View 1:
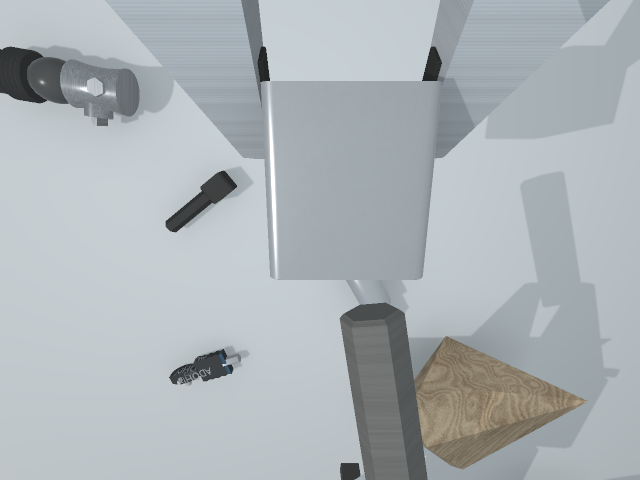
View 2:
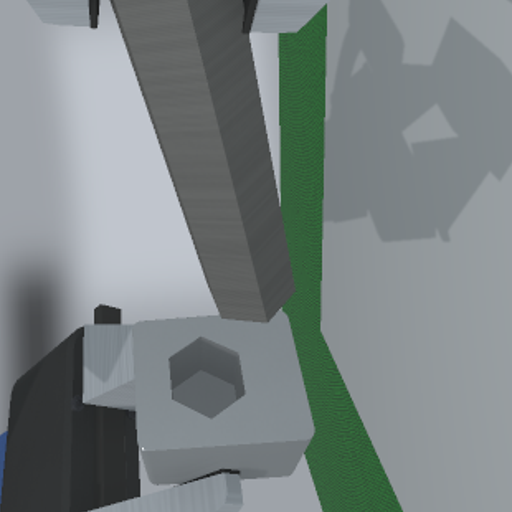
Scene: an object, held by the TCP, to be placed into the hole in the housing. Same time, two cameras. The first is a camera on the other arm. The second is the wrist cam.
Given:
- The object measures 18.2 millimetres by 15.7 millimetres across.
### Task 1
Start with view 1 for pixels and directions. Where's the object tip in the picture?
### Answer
x=370, y=311
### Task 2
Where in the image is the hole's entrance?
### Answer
x=342, y=250
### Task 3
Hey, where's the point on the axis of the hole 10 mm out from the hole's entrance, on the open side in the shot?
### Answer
x=341, y=290
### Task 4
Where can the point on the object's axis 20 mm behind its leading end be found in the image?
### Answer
x=380, y=378
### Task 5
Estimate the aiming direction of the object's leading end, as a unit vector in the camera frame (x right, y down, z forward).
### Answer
[-0.16, -0.98, -0.11]
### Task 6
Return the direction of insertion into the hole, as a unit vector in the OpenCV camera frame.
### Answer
[0.00, -0.95, -0.31]
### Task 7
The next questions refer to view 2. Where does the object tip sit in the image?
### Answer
x=251, y=290
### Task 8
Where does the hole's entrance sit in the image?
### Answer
x=206, y=375
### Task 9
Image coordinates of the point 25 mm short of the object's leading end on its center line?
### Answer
x=229, y=208
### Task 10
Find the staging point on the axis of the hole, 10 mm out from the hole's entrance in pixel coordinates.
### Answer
x=206, y=358
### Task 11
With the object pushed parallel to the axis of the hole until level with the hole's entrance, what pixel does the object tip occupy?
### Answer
x=244, y=334
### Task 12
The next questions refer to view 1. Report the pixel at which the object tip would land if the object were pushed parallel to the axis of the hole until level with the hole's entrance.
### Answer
x=374, y=237
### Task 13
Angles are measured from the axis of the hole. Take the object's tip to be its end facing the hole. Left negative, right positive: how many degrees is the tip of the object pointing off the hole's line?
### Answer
-11°
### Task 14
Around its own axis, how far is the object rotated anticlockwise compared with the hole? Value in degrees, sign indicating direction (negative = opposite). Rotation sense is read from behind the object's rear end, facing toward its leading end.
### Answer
12
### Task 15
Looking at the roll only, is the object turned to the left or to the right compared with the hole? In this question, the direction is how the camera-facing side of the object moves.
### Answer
Left
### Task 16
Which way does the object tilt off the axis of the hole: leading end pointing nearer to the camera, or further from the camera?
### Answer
Further
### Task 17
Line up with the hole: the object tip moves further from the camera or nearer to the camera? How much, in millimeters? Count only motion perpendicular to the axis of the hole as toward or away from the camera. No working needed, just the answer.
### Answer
11 mm nearer
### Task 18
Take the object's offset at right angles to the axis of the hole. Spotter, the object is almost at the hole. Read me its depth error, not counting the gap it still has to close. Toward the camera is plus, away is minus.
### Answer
-11 mm
